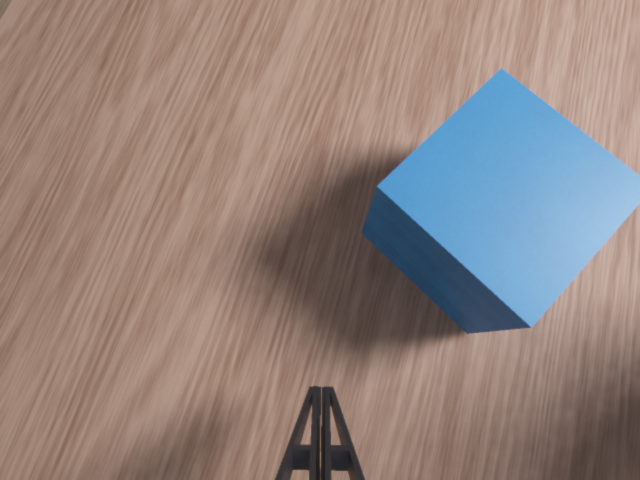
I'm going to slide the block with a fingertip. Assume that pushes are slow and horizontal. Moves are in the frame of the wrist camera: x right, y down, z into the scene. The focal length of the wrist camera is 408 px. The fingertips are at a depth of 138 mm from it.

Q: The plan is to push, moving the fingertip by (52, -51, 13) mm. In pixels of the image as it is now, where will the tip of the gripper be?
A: (460, 240)

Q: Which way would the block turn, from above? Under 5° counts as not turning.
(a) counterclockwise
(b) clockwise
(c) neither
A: c

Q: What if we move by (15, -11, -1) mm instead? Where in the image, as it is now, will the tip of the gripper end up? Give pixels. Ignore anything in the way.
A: (364, 360)

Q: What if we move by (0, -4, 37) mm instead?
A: (321, 350)

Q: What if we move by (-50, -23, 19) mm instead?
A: (191, 312)

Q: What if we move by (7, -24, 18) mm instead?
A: (339, 311)
